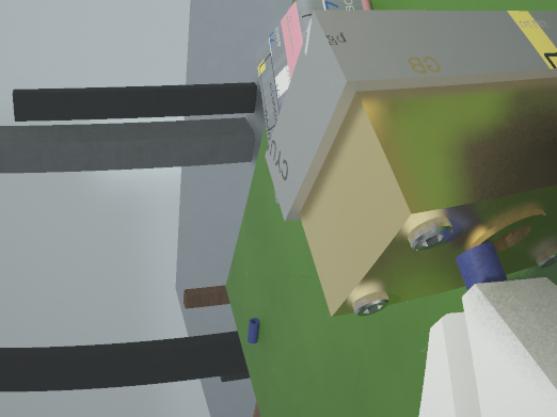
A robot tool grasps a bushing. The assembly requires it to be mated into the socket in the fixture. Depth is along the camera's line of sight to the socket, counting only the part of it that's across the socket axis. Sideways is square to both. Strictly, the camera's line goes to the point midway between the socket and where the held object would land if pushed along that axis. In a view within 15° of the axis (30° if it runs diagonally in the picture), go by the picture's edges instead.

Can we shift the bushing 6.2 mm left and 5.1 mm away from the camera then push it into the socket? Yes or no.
No. That move goes the wrong way. Tilt the bushing's back end 3 degrees right and 5 degrees towards the camera, pivoting on its tip. Shift the bushing 6.2 mm right and 5.1 mm away from the camera. Then push it straight in.
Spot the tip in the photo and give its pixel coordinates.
(474, 251)
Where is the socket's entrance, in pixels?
(509, 239)
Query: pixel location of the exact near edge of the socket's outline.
(507, 233)
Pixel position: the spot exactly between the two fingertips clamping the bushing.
(486, 301)
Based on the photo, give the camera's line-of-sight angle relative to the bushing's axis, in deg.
77
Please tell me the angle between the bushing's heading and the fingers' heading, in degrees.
13
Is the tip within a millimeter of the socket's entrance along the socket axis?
Yes
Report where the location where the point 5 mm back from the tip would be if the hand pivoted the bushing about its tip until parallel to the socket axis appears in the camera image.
(486, 277)
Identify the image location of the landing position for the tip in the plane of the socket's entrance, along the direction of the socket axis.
(473, 249)
